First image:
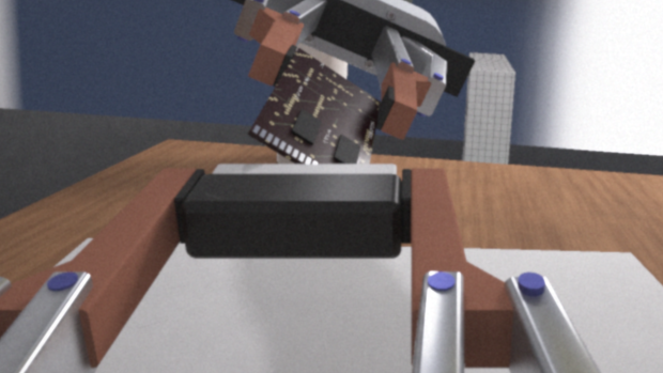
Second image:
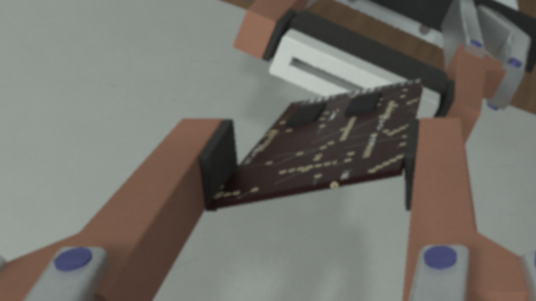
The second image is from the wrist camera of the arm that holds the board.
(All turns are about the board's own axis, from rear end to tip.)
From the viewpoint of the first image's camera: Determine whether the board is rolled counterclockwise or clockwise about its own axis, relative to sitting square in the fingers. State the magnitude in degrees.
11.1° clockwise
